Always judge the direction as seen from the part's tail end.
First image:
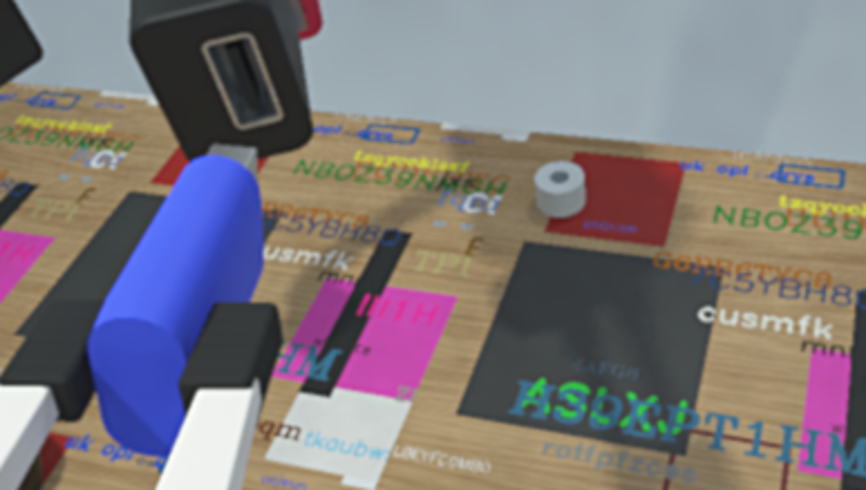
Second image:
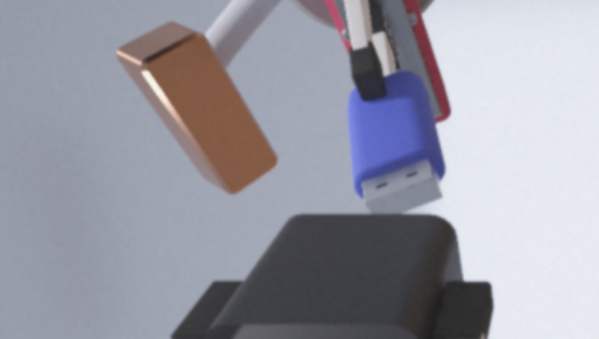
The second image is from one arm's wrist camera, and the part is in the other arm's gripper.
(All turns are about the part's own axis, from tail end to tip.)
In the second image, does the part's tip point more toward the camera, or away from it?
Toward

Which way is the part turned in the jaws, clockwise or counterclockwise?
Clockwise

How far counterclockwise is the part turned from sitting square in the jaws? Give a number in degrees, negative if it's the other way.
-5
